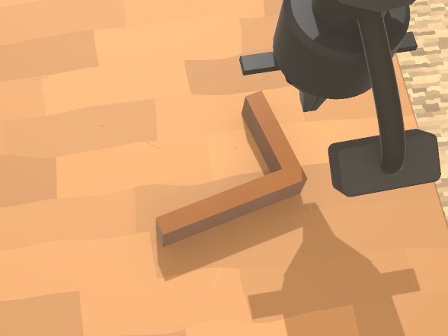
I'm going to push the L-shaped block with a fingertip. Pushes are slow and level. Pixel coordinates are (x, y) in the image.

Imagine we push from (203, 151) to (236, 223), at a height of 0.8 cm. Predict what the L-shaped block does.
It slides, and turns counterclockwise by about 15° (seen from above).
